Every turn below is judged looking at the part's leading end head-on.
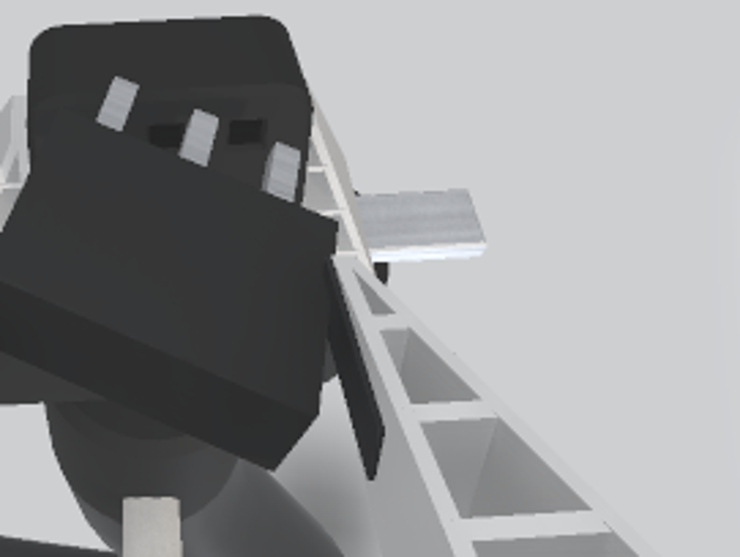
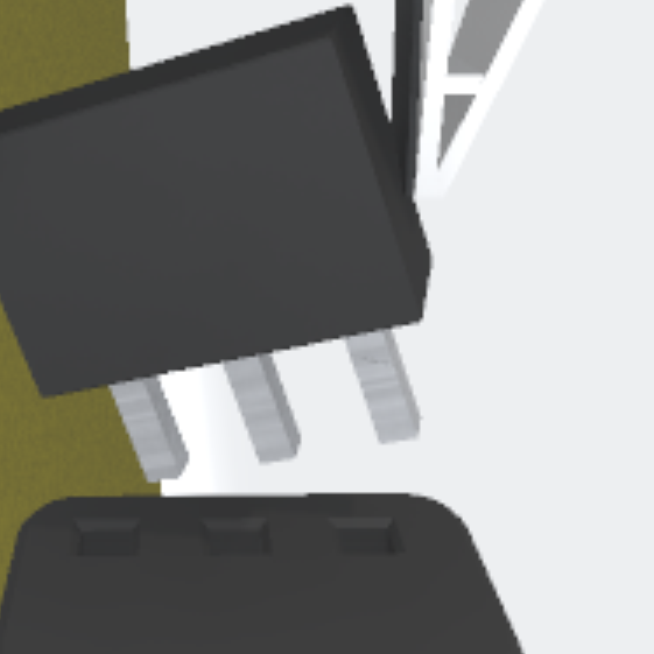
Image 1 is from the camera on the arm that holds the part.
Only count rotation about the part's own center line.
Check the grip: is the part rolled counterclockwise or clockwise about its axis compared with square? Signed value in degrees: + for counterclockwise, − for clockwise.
+16
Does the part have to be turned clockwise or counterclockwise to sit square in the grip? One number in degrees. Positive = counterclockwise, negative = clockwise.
-16
